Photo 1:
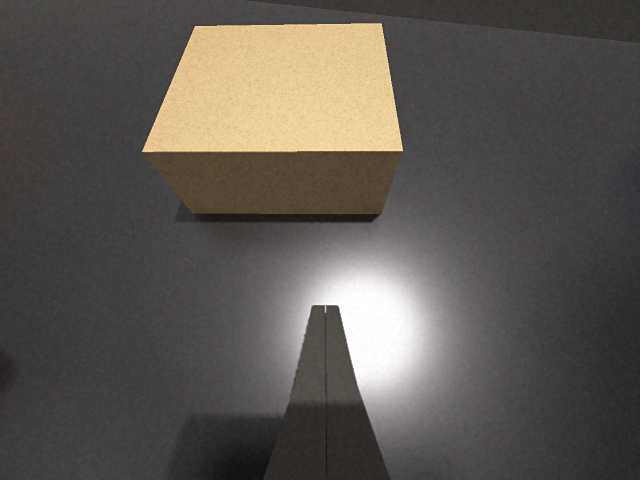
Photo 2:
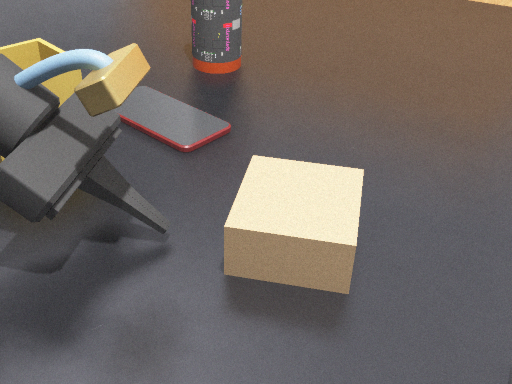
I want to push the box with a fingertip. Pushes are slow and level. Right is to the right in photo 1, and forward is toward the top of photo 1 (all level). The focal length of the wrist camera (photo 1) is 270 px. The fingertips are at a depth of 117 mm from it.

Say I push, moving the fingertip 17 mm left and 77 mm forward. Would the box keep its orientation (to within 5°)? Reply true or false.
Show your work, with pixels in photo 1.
The push goes from (325, 309) to (293, 171).
In photo 1, it goes mostly up.
The center of mass is at (286, 118). Projected to the push's height, it's at (289, 135).
The push's line passes through the center of mass.
Pushing up, through the center of mass, slides it with almost no turn.
Answer: true

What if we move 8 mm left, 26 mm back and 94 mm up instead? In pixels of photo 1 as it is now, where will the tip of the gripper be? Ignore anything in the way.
(228, 373)

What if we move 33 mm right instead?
(402, 308)

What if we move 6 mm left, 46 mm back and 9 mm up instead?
(307, 445)

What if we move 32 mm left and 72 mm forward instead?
(266, 179)

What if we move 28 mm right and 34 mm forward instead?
(381, 238)
